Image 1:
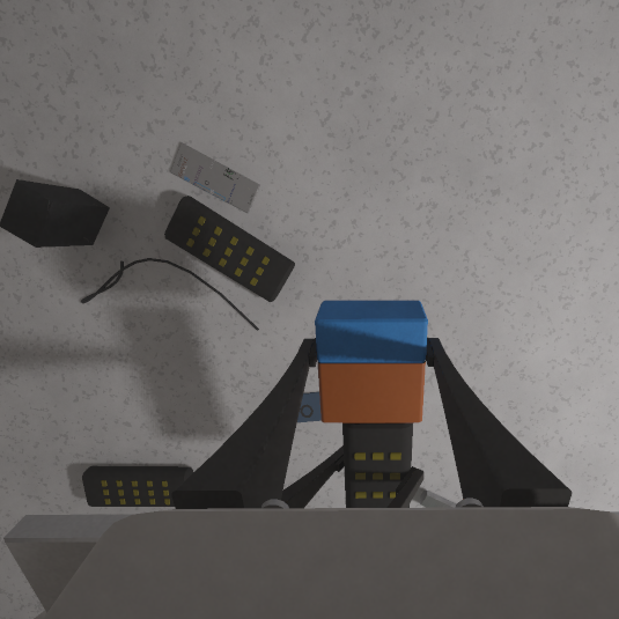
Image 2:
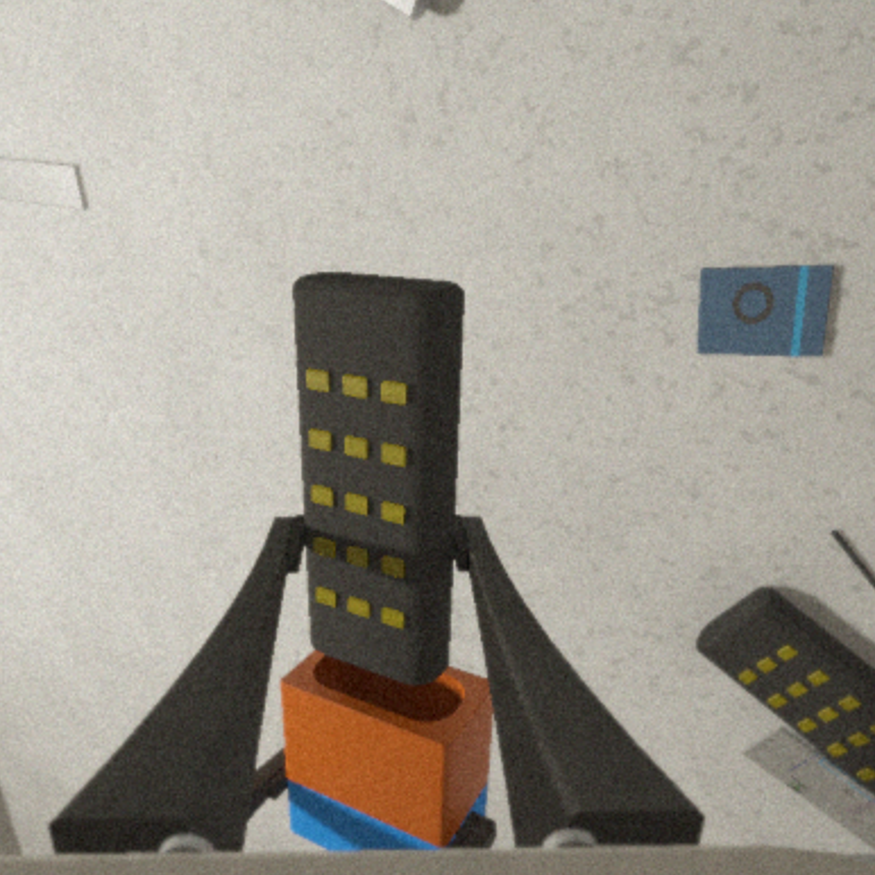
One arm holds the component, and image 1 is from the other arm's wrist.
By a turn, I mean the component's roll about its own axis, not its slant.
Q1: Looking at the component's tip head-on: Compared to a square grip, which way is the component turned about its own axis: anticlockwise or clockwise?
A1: anticlockwise

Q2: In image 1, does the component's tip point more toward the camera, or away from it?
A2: toward
